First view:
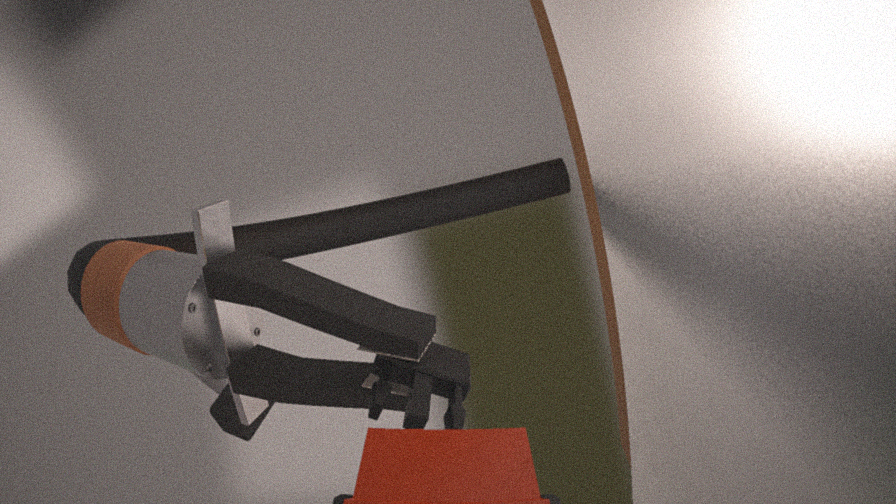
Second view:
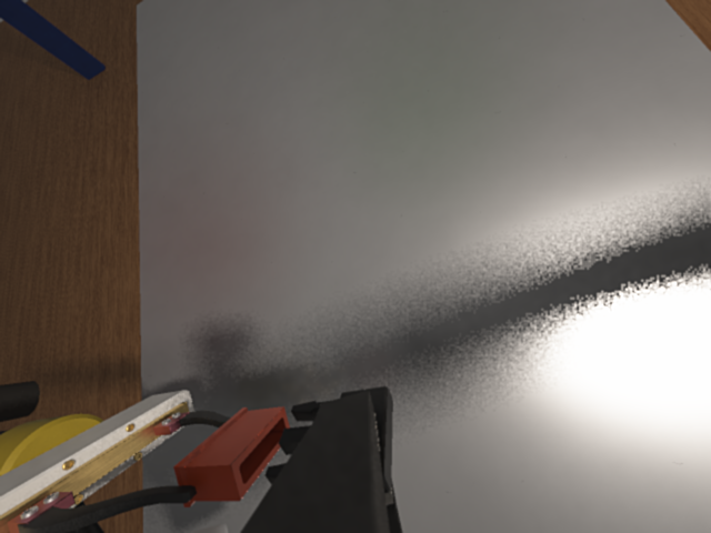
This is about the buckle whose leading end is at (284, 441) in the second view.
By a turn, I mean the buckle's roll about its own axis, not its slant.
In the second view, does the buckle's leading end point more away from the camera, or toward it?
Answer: Away
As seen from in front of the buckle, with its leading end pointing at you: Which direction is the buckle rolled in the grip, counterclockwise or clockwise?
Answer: Clockwise
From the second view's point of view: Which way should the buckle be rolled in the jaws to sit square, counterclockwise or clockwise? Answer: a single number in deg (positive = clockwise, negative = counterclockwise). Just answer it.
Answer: +20.5
